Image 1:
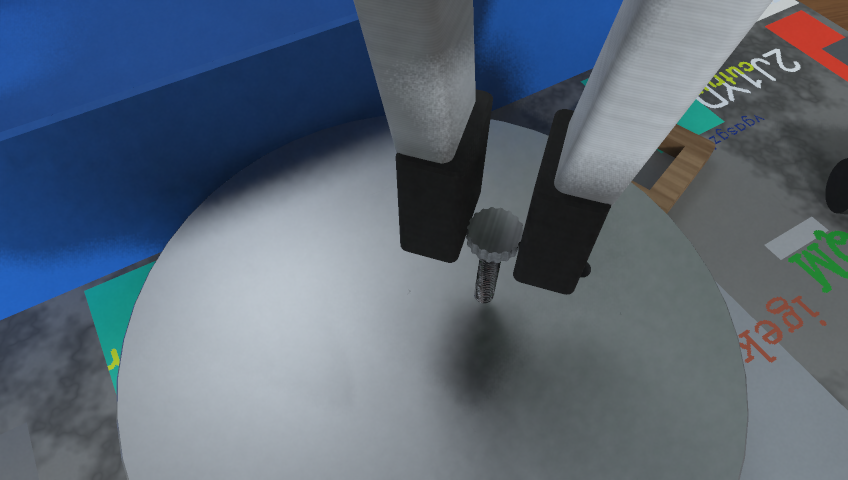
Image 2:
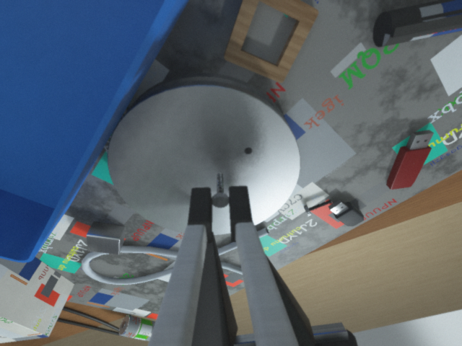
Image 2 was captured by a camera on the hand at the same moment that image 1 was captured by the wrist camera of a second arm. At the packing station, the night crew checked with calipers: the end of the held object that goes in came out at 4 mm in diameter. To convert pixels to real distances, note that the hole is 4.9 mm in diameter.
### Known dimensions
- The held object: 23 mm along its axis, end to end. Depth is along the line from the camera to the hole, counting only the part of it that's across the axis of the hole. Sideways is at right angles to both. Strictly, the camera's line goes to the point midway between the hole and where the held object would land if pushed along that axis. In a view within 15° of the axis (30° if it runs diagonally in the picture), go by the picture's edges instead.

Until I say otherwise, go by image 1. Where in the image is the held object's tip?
(483, 295)
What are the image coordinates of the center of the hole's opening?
(579, 267)
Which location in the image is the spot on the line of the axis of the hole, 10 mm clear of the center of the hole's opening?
(590, 240)
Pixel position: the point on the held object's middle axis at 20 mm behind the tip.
(493, 239)
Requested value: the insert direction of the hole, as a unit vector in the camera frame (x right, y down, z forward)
[-0.01, 0.58, 0.82]
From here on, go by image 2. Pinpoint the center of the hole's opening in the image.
(248, 150)
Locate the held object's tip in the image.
(219, 174)
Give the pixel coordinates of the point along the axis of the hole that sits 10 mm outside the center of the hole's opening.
(250, 160)
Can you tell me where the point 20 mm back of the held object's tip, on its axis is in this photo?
(220, 198)
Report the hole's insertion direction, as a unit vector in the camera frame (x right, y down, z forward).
[-0.05, -0.63, 0.77]
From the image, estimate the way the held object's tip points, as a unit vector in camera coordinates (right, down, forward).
[-0.05, -0.66, 0.75]
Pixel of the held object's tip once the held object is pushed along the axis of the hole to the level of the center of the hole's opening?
(219, 171)
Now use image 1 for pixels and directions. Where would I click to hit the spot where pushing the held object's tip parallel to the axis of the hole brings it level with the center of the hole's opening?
(482, 303)
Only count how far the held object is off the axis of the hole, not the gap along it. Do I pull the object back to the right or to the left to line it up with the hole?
right
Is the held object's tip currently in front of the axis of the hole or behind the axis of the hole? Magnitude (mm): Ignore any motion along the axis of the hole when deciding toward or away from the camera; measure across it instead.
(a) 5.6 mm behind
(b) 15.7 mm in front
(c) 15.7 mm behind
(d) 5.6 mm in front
b
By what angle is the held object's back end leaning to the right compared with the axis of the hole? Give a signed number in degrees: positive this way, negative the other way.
0
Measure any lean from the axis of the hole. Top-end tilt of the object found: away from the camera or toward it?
The top end is tilted 2° toward the camera.
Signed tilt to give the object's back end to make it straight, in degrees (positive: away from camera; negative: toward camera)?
+2°
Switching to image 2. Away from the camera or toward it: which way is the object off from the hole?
away
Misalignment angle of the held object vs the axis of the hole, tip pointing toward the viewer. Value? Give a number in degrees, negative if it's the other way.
2
